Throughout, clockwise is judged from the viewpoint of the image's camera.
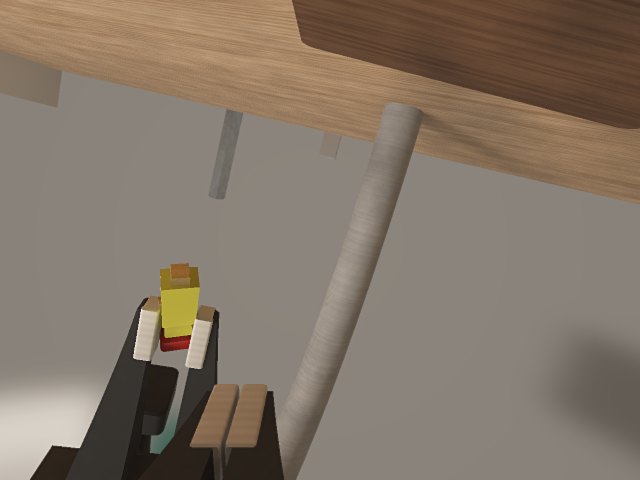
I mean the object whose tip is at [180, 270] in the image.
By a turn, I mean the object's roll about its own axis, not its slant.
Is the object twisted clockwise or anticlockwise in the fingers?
Anticlockwise
